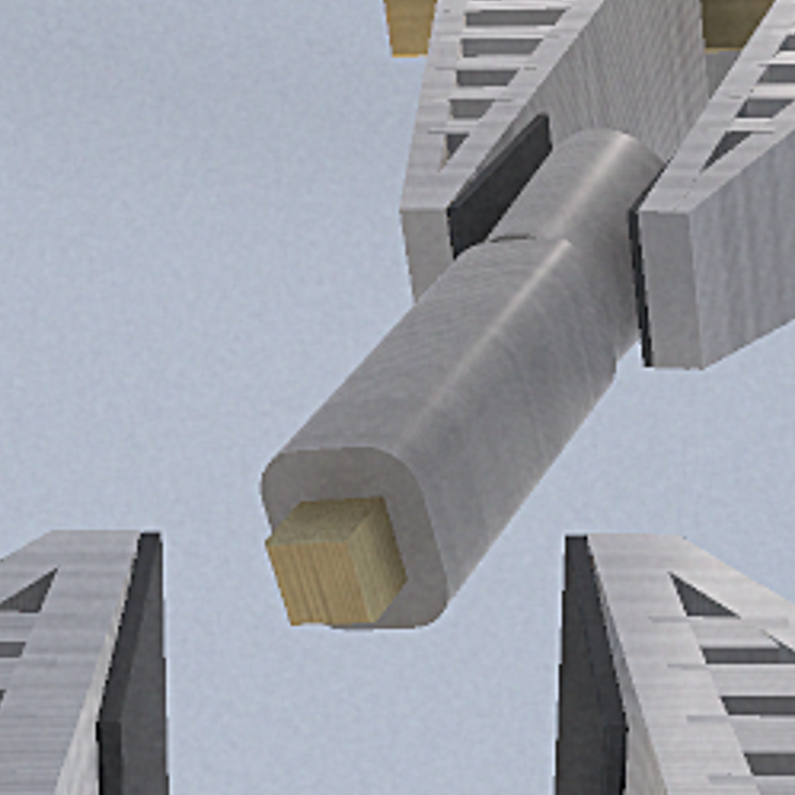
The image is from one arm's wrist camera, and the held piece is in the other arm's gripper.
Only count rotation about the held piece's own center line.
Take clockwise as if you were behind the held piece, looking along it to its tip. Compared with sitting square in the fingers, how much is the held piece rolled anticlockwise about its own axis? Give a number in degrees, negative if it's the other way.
-7.0
